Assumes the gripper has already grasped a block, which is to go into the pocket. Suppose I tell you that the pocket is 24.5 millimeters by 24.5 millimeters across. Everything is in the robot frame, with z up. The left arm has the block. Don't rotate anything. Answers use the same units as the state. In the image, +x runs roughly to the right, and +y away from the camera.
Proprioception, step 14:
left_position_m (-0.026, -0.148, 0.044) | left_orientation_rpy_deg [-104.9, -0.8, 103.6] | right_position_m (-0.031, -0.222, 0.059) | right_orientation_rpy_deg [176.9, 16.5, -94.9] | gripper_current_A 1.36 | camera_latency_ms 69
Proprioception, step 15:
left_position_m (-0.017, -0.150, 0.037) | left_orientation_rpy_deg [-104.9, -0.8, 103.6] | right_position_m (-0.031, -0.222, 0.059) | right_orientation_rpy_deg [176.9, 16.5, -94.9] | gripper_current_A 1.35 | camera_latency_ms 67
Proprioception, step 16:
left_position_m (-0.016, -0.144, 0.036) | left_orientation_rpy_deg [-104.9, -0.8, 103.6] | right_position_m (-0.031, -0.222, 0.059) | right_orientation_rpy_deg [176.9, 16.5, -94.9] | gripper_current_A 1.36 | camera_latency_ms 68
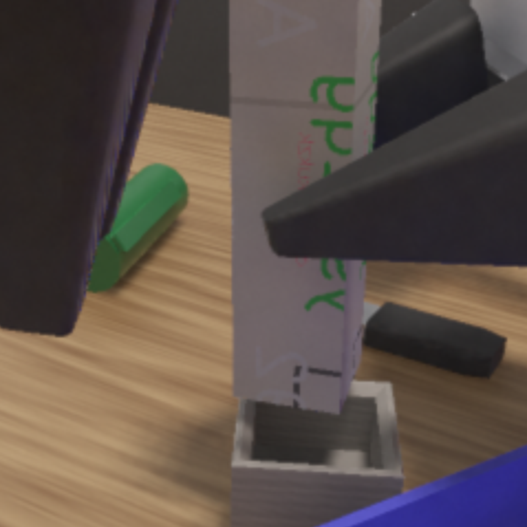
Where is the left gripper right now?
(-0.016, -0.144, 0.036)

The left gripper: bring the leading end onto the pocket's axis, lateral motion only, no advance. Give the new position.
(-0.012, -0.149, 0.036)

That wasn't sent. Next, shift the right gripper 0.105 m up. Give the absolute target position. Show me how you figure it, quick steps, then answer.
Now at (-0.031, -0.222, 0.059)
Move by (0.000, 0.000, 0.105)
x: -0.031 + 0.000 = -0.031
y: -0.222 + 0.000 = -0.222
z: 0.059 + 0.105 = 0.164
Answer: (-0.031, -0.222, 0.164)
